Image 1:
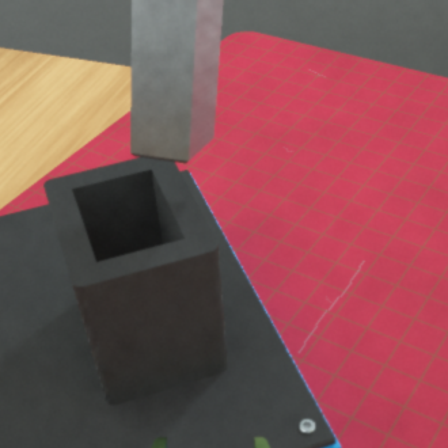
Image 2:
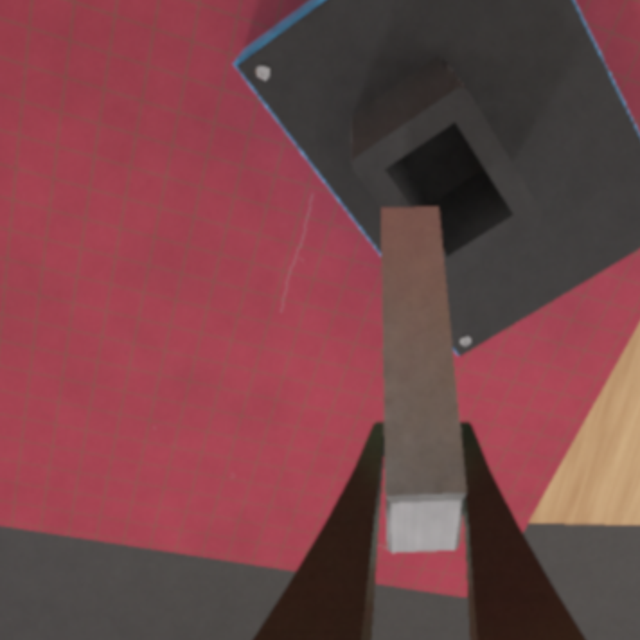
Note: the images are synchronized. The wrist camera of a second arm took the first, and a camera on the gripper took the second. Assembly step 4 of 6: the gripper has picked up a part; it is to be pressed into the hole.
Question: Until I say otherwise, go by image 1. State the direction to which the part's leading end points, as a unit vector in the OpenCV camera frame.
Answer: [-0.07, 0.88, 0.47]
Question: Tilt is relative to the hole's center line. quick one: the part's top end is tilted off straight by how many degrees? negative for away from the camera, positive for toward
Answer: -18°
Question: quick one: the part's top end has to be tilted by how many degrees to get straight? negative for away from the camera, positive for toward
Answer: +18°
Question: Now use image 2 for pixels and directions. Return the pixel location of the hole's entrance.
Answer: (450, 192)
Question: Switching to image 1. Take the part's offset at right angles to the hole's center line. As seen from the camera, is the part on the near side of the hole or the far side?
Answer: far
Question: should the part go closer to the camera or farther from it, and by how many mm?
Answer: closer to the camera, 0.8 mm
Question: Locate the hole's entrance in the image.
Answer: (125, 212)
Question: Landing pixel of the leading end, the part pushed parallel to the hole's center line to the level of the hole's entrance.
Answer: (180, 202)
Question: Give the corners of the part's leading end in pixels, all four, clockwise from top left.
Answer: (135, 156), (163, 135), (209, 142), (186, 163)
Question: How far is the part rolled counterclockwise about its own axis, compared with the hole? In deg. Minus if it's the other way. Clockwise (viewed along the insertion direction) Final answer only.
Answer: -33
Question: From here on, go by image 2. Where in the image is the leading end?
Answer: (409, 239)
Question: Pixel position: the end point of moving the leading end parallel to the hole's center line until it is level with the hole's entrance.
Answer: (404, 216)
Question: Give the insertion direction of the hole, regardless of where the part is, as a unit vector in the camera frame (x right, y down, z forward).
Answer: [-0.11, -0.48, 0.87]
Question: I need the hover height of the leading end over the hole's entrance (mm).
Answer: 15.5 mm
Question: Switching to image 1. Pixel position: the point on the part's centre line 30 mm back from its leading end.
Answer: (179, 7)
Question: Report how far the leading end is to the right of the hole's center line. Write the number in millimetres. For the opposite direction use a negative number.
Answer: 13.6
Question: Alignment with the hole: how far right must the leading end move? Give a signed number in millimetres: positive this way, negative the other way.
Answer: -13.6
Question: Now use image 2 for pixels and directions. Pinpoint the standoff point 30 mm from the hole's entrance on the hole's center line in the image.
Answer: (469, 238)
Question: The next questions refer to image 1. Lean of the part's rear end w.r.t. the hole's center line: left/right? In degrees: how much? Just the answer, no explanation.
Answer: Right, 10°
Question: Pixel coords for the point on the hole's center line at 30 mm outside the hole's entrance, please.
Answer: (104, 101)
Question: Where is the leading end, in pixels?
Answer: (174, 148)
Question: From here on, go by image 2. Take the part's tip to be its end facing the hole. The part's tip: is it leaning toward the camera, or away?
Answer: toward
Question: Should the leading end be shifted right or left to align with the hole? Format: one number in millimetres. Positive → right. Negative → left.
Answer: 13.4
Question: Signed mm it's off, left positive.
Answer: 13.4 mm
